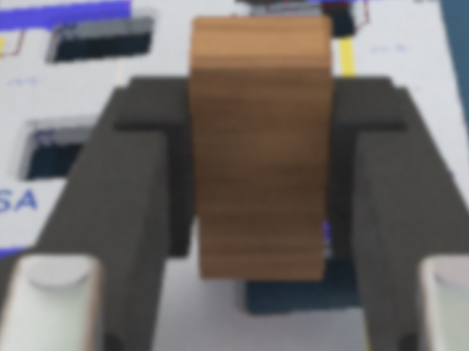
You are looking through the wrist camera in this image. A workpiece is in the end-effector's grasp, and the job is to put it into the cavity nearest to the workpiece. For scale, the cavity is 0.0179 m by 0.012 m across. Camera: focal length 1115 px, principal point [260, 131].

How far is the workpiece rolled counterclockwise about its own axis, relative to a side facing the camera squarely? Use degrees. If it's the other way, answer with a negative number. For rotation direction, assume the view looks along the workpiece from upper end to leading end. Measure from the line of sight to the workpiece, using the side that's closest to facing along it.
0

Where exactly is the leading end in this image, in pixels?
[260, 257]

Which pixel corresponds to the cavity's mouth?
[313, 269]

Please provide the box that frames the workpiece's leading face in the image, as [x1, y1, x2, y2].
[203, 234, 318, 281]

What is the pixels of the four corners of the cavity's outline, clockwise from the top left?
[243, 240], [379, 230], [387, 300], [242, 310]

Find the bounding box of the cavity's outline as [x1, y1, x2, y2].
[242, 230, 387, 310]

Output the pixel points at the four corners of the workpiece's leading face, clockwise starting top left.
[205, 234], [315, 234], [318, 281], [203, 281]

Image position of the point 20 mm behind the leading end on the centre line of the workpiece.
[260, 135]

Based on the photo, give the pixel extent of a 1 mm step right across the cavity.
7.8

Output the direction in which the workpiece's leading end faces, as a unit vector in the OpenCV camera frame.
[0.00, 0.77, 0.64]

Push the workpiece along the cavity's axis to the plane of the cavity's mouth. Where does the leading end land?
[262, 270]
